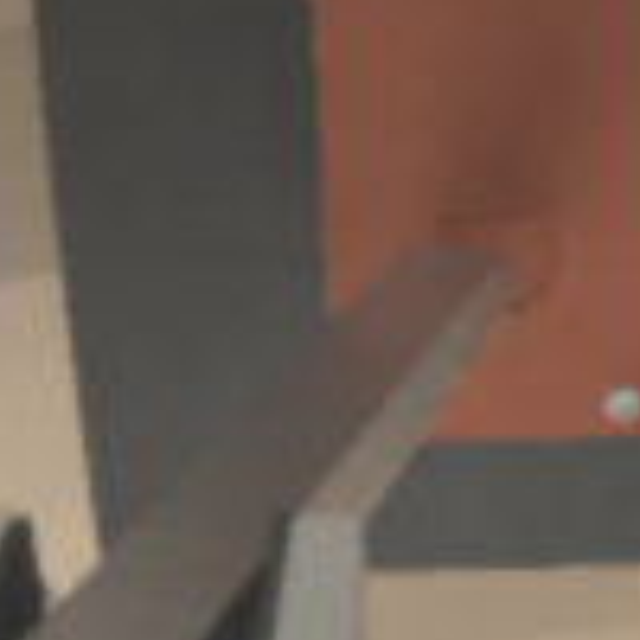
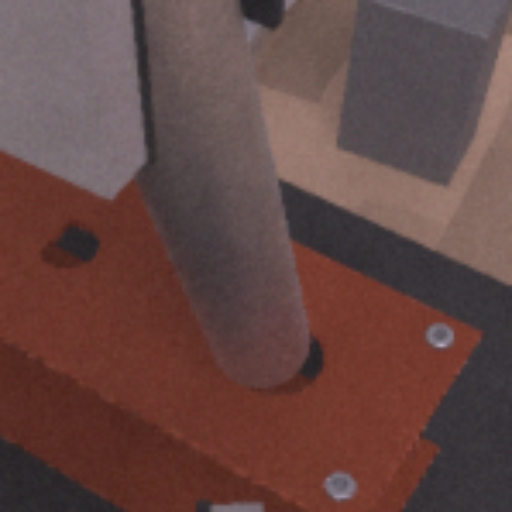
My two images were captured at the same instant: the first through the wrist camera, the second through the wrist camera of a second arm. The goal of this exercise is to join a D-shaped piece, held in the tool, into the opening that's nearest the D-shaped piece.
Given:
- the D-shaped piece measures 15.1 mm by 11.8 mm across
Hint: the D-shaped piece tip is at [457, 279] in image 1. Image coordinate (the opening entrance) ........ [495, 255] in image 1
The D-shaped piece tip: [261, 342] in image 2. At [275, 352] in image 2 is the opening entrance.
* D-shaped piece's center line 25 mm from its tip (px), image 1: [392, 357]
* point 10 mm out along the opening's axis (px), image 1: [500, 283]
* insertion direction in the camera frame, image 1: [0.02, -0.42, 0.91]
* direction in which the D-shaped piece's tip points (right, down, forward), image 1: [0.32, -0.39, 0.86]
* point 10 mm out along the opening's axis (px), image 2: [279, 315]
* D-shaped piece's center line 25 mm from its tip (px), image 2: [239, 275]
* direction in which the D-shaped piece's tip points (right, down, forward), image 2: [0.19, 0.30, 0.93]
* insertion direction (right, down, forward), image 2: [0.01, 0.53, 0.85]
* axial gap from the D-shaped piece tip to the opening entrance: 8.9 mm
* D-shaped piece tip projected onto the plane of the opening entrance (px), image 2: [258, 374]
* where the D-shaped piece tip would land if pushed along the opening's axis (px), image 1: [455, 254]
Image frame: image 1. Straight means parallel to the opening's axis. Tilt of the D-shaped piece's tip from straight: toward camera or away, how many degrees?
Away, 2°
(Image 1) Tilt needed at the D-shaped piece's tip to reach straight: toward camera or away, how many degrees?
Toward, 2°
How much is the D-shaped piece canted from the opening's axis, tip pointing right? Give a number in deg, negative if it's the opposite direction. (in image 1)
17
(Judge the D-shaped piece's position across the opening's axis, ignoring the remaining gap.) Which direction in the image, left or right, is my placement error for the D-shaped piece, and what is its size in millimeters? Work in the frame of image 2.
Left, 2.5 mm
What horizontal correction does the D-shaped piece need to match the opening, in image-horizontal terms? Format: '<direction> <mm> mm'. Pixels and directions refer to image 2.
right 2.5 mm
